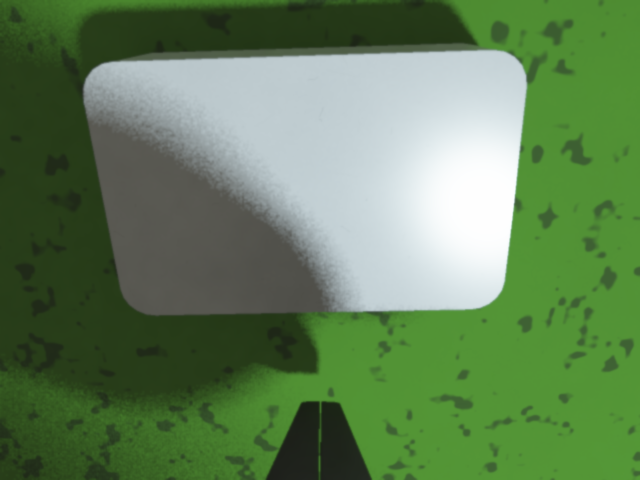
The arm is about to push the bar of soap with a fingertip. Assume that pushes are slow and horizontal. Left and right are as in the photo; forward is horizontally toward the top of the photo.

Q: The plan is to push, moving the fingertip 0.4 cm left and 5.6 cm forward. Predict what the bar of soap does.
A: It slides along with almost no turn.
